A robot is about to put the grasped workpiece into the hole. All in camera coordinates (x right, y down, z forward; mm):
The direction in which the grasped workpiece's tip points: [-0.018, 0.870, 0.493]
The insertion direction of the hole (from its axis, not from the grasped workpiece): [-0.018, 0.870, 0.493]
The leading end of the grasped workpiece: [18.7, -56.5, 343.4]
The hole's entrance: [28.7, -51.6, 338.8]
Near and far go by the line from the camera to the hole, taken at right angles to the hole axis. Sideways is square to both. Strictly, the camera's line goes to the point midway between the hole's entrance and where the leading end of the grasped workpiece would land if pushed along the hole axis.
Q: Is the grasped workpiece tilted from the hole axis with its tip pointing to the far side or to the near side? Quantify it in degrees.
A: 0°
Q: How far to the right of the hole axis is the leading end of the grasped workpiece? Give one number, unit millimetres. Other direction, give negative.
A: -11
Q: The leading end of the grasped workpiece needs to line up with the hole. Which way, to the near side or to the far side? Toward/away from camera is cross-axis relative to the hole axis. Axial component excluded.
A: near side
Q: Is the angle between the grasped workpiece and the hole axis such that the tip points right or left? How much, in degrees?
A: 0°
